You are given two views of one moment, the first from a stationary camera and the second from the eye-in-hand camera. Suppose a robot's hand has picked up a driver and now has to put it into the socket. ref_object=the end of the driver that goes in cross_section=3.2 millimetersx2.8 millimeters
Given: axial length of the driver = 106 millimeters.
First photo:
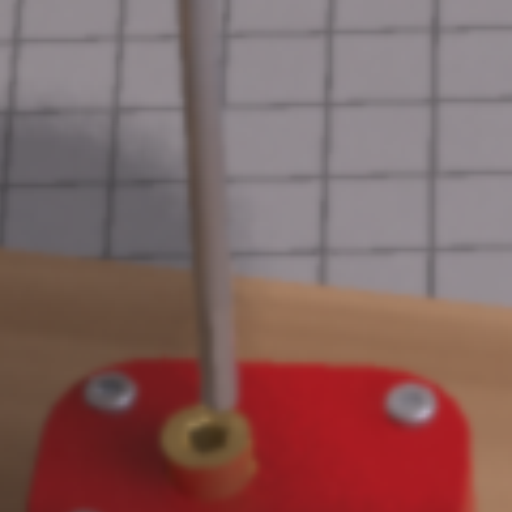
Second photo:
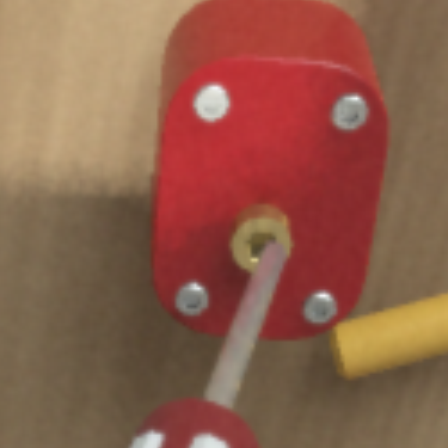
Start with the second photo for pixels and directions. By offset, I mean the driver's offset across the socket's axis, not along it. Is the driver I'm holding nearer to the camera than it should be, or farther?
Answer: It's nearer than it should be.
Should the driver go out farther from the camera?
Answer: Yes
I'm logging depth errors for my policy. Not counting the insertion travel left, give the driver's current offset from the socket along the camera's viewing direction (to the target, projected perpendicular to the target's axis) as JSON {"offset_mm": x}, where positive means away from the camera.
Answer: {"offset_mm": -1}
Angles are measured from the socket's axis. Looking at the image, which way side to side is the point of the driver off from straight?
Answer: Right
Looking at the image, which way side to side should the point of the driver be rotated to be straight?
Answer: Left
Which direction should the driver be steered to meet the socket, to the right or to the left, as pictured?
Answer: It should be steered to the left.
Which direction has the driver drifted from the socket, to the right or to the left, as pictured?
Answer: It has drifted to the right.
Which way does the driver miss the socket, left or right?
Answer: right
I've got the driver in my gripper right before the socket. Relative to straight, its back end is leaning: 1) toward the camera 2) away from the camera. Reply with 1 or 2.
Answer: 1
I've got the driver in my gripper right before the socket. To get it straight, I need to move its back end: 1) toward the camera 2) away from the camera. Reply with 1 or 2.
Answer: 2
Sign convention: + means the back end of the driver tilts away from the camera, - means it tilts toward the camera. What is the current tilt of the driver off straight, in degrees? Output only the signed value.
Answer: -2
